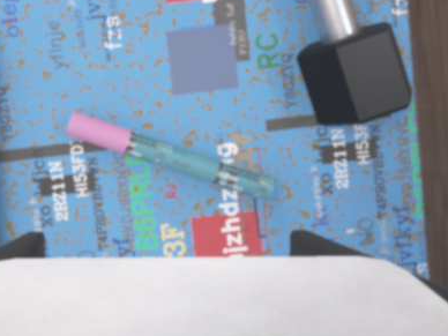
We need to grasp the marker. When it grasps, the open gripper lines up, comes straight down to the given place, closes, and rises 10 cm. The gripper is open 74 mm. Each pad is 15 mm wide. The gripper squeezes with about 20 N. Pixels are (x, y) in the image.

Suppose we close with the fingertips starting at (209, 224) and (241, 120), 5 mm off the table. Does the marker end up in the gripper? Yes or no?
Yes
